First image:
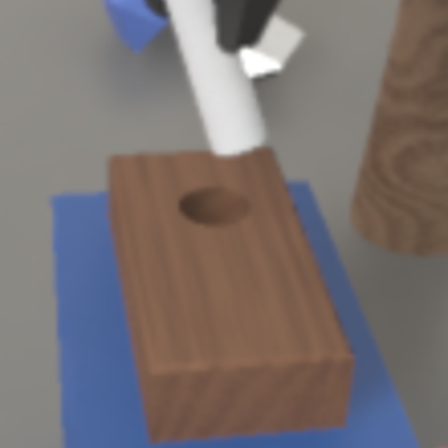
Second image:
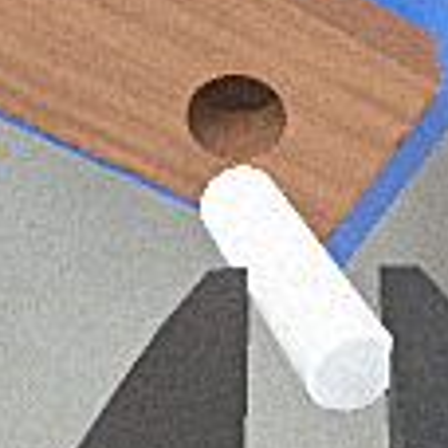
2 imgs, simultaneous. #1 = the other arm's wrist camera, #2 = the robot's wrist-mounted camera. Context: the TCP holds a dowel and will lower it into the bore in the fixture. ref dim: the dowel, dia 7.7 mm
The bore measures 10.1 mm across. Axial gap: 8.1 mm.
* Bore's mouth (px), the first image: (214, 206)
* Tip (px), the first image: (240, 145)
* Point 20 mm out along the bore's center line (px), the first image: (220, 76)
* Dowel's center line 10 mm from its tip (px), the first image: (220, 77)
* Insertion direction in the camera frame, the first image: [-0.03, 0.79, 0.62]
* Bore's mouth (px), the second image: (236, 118)
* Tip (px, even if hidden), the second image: (238, 201)
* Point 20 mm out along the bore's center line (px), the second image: (227, 237)
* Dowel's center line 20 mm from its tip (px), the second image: (306, 302)
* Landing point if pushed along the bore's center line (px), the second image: (241, 156)
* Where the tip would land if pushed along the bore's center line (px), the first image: (237, 194)
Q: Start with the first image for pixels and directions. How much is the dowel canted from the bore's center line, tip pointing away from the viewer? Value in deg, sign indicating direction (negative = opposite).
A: -9
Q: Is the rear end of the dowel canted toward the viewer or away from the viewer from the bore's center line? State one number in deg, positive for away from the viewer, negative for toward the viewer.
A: 9
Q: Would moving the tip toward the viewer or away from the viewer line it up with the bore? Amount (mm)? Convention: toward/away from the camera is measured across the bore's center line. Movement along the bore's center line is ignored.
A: 3.3 mm toward
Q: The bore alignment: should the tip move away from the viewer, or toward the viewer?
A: Toward
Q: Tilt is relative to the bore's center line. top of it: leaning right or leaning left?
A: left
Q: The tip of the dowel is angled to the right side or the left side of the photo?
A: It is angled to the right side.
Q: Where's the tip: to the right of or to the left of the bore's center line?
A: Right
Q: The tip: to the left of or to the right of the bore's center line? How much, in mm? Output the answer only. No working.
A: 3.2 mm right
